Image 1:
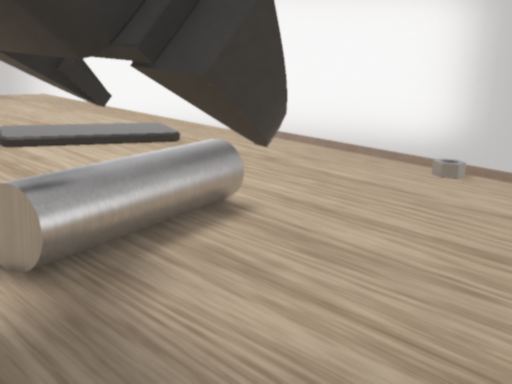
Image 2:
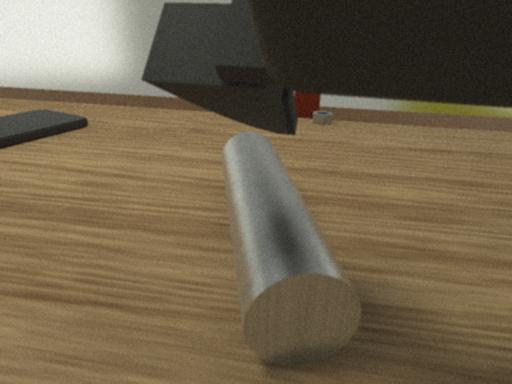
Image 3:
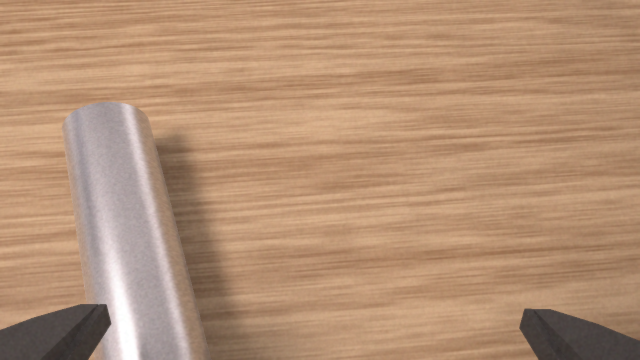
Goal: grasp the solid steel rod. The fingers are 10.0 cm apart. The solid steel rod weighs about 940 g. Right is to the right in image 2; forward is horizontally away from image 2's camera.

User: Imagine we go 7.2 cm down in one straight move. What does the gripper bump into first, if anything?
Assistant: The solid steel rod
